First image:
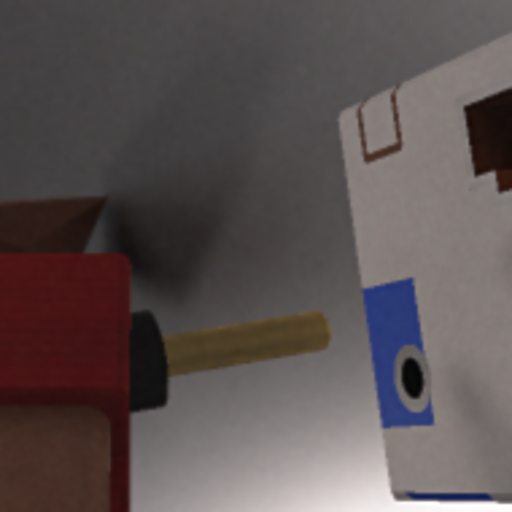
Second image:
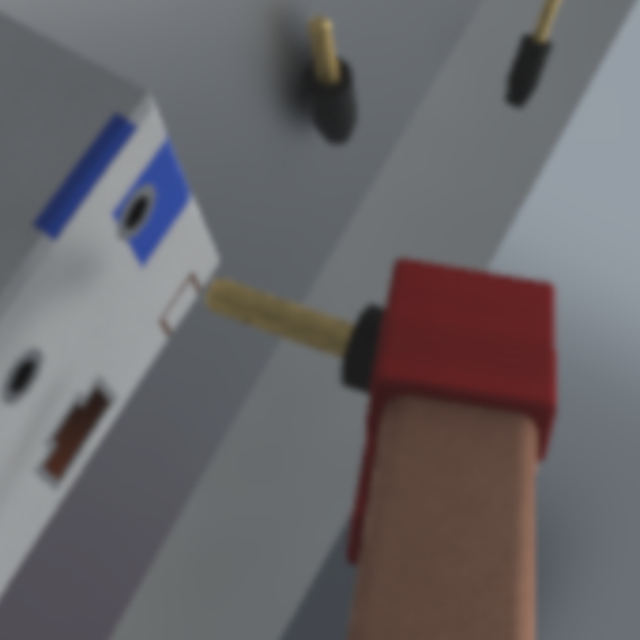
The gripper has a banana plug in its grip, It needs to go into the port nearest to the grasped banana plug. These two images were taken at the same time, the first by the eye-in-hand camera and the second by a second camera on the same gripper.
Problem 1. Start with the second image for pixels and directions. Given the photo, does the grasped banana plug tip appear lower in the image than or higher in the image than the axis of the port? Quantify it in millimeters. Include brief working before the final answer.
Leading end at (211, 292), port at (136, 212)
Gap along the axis ≈ 10.6 mm
Pushed straight in, it lands at (136, 249)
Its miss has a component of 31.7 px down in the image
Scale that way ≈ 8.87 px/mm
Offset = 31.7 / 8.87 = 3.6 mm
Answer: Lower, 3.6 mm

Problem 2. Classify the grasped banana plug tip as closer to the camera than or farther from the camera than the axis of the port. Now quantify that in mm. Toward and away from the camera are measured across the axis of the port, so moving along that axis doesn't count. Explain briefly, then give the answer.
The second image: leading end at (211, 292), port at (136, 212)
The first image: leading end at (326, 329), port at (412, 378)
Let g be the gap along the axis, d the offset away from the second image's camera, and s the offset downward in the second image
s ≈ 3.6 mm
In the second image it looks 11.7 mm out along the axis: 0.91 g + 0.42 d - 0.01 s = 11.7
In the first image it looks -5.7 mm across the axis (down is positive): -0.97 d - 0.26 s = -5.7
Solving: g = 10.6 mm, d = 4.9 mm
Answer: Farther, 4.9 mm

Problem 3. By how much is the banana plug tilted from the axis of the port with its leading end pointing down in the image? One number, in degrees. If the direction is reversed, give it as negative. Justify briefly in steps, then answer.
Leading end at (211, 292)
10 mm back along its center line: (291, 321)
If it were straight, that would be at (286, 334)
The difference has a component of 14.1 px up in the image
At about 9.11 px/mm, that's 14.1 / 9.11 = 1.5 mm
Its back end leans asin(1.5 / 10) = 9° that way, so its leading end points down in the image
Answer: 9

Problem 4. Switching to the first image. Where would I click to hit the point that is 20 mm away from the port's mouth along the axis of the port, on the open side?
(239, 397)

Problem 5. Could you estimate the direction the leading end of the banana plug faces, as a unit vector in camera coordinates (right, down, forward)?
[0.96, -0.12, 0.26]

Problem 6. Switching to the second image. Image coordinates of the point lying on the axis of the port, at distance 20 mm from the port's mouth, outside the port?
(286, 296)

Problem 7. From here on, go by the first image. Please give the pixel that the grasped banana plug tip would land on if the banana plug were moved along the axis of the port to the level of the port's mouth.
(416, 321)

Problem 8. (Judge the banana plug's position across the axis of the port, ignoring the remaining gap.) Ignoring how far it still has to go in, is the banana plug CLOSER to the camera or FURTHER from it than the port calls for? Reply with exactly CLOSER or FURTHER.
CLOSER

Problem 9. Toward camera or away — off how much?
2.1 mm toward the camera.
